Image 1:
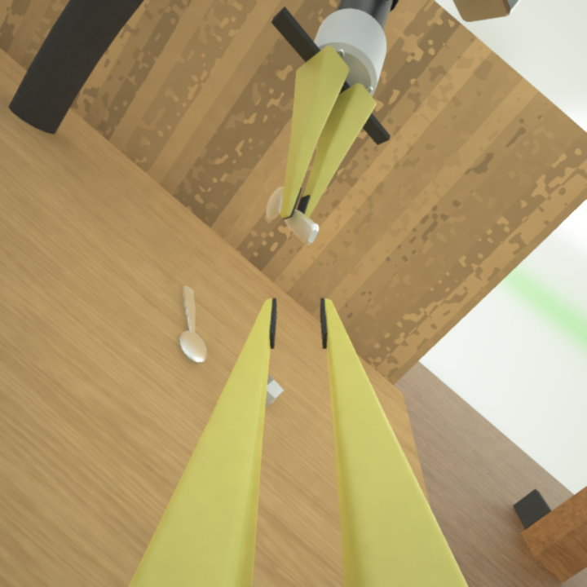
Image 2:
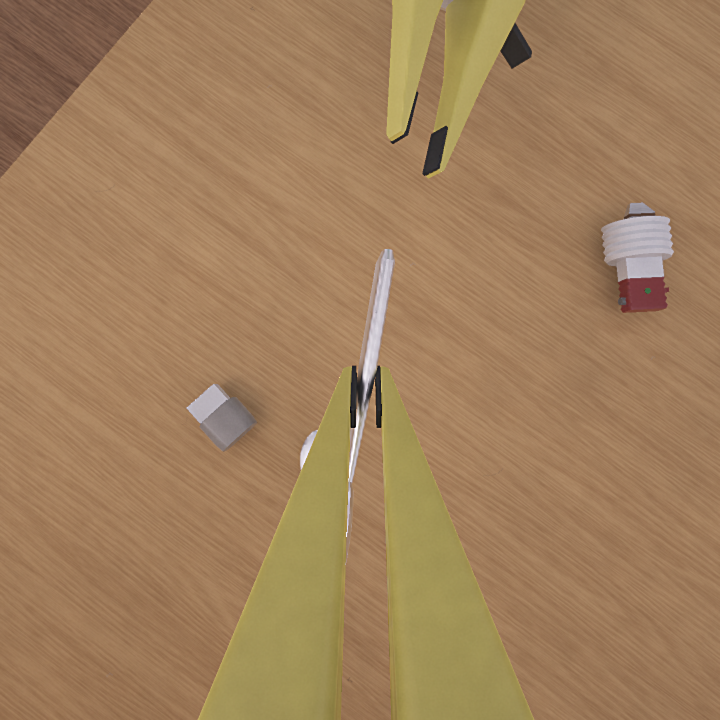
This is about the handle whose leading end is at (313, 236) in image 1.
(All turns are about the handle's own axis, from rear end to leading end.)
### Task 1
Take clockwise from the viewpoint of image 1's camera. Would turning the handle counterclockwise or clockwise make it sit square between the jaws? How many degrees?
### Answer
10.3 degrees clockwise
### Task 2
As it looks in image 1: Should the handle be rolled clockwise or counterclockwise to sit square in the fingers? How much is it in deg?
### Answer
10.3 degrees clockwise
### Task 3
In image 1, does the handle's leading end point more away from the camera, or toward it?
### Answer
toward
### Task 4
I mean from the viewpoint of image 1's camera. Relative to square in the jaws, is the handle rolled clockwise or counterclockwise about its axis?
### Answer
counterclockwise
